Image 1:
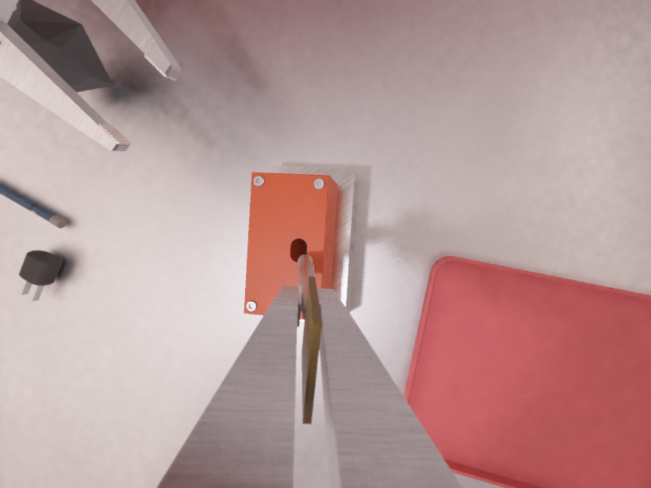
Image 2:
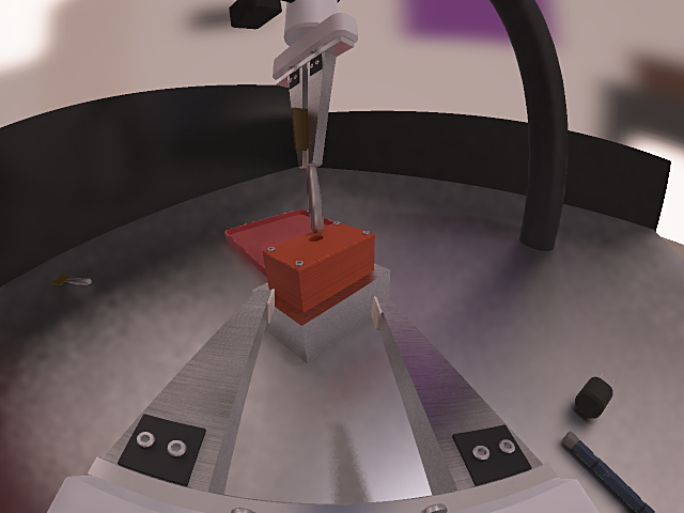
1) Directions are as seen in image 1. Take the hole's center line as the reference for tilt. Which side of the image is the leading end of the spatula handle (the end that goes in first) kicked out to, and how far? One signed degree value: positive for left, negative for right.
14°
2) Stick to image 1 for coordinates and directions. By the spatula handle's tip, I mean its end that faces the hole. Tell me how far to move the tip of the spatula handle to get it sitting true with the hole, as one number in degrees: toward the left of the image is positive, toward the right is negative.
-14°
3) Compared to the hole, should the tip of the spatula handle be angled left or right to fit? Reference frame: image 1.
Right.
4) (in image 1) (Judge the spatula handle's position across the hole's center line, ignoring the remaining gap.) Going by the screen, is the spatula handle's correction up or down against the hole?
The correction is up on the screen.
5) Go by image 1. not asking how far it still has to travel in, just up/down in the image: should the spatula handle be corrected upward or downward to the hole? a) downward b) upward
b
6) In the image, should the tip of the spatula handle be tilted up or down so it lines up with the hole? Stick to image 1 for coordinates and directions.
down
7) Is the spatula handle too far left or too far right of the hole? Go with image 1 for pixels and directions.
right
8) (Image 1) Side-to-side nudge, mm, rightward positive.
-4.4 mm
